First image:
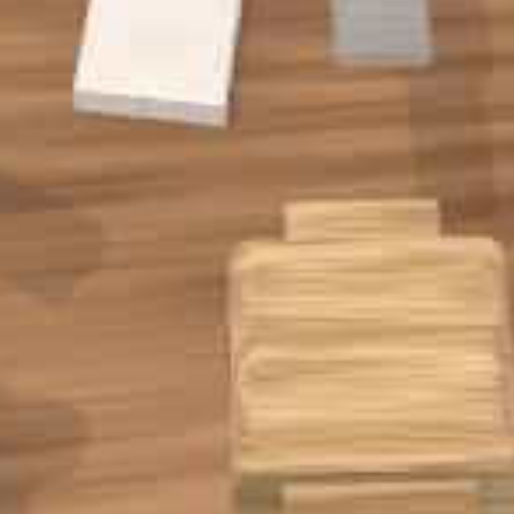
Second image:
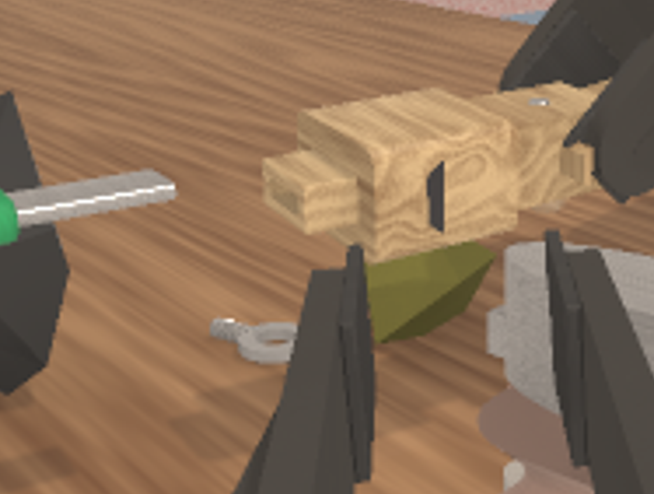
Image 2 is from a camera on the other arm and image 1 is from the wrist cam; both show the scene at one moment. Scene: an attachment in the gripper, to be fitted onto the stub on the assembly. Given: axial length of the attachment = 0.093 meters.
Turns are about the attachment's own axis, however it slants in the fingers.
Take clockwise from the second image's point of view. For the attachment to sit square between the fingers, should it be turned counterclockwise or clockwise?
Clockwise

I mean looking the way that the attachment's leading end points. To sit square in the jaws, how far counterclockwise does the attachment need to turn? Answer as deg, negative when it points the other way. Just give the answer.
4
